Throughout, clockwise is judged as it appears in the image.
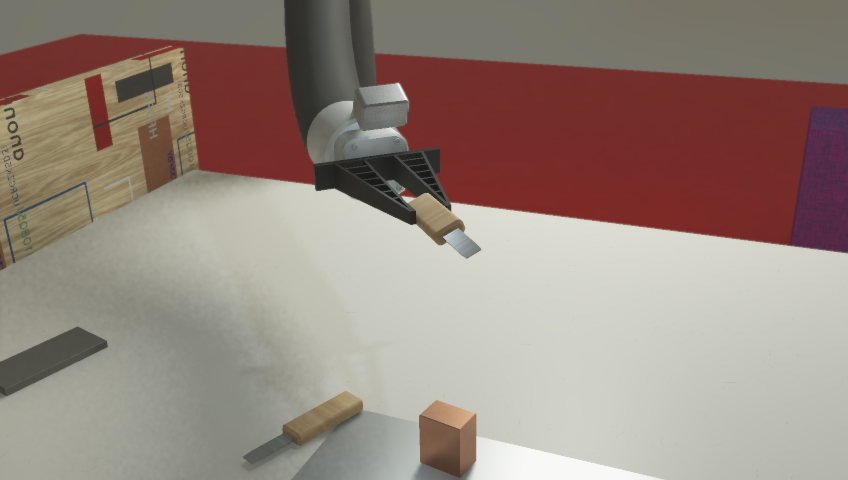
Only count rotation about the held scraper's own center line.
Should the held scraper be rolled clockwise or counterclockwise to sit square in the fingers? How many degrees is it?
23° clockwise

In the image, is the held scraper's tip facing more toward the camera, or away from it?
toward

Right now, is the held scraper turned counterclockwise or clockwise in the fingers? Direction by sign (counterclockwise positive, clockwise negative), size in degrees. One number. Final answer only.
23
